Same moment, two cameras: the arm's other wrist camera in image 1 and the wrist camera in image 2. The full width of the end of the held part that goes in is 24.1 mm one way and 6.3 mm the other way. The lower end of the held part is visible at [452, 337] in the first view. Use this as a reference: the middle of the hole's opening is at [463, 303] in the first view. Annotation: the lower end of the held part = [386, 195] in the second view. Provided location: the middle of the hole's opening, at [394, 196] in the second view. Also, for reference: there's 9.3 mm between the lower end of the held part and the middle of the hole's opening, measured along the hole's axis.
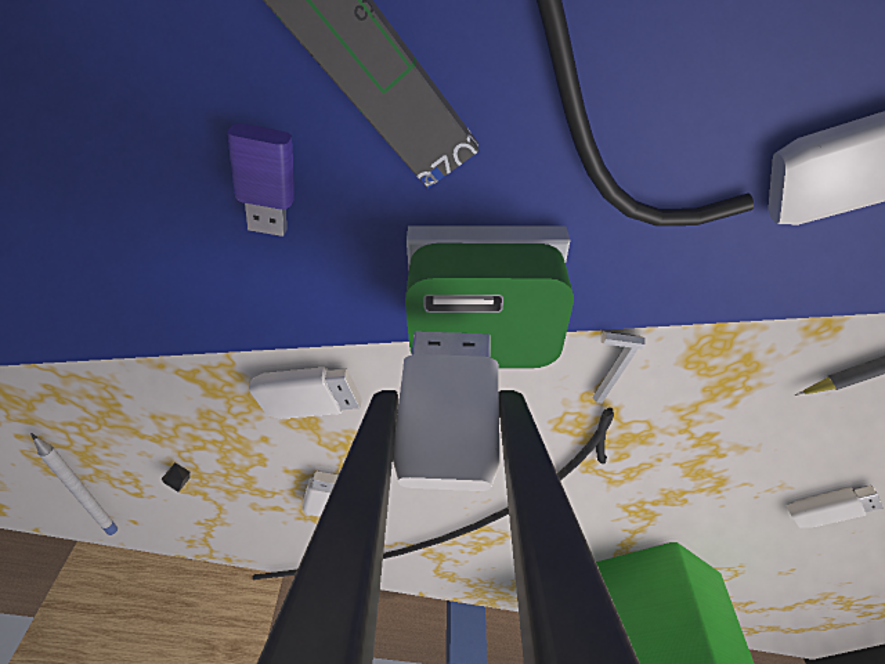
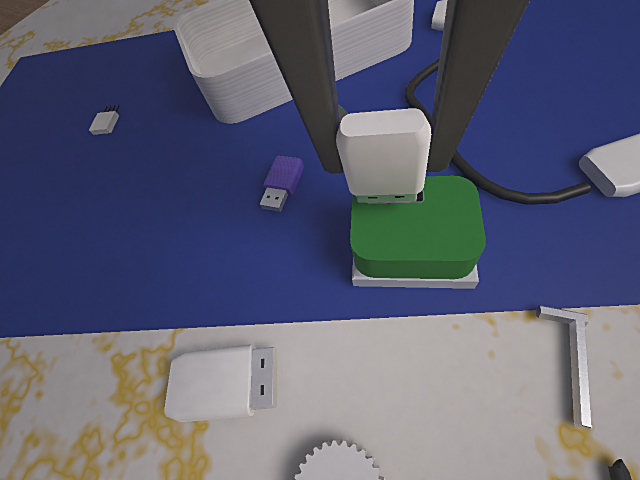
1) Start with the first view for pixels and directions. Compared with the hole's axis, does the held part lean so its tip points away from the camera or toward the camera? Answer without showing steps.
Toward
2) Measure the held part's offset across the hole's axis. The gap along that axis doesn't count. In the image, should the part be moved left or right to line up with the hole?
Right
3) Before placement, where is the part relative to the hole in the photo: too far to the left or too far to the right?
It's too far to the left.
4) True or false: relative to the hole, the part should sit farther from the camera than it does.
False
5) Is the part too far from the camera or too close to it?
Too far from the camera, by 6.3 mm.
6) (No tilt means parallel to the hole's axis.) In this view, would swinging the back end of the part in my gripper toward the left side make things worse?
Yes
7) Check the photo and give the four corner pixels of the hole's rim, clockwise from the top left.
[425, 295], [502, 295], [500, 311], [425, 311]
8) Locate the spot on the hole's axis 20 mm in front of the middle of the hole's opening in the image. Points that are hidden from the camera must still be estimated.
[463, 349]
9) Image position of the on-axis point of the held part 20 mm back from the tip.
[449, 393]
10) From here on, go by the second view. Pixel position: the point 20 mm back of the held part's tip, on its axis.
[384, 170]
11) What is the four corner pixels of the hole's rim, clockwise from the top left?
[367, 190], [422, 189], [423, 201], [366, 202]
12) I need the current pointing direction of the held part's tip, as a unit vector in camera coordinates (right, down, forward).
[0.20, 0.34, 0.92]
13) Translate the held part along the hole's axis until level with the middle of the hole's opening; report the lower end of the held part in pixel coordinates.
[386, 207]
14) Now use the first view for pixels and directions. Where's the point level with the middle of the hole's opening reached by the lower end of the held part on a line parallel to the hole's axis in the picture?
[452, 317]
